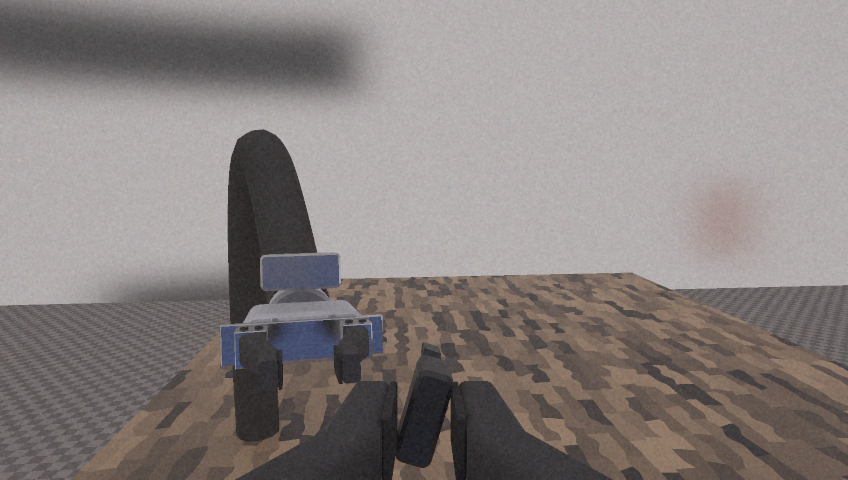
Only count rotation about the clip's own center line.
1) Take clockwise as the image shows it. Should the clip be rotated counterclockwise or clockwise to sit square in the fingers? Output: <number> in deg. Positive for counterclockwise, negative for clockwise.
+16
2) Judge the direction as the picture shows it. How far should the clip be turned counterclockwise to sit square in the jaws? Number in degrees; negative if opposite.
+16
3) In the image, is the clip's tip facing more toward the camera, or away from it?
away
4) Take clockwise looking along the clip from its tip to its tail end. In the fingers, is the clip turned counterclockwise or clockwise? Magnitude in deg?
16° counterclockwise
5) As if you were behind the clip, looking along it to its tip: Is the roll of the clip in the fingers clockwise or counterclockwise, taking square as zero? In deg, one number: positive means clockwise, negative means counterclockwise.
+16
